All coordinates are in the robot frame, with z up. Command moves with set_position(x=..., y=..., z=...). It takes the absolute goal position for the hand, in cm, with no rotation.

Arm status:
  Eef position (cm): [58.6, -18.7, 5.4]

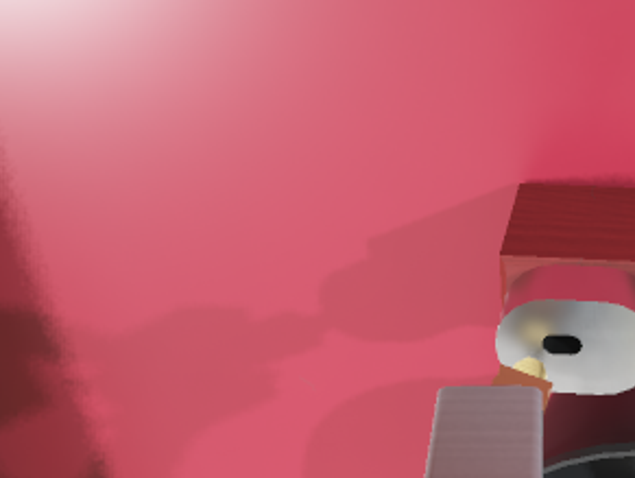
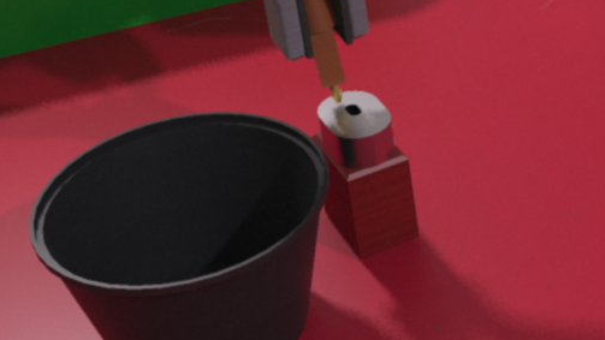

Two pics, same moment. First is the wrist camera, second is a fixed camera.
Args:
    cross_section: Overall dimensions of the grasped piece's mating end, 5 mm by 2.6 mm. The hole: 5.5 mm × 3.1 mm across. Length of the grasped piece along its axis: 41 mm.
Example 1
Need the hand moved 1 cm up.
set_position(x=58.6, y=-18.7, z=6.4)

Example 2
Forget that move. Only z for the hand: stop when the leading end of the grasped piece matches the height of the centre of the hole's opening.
set_position(x=58.6, y=-18.7, z=5.2)
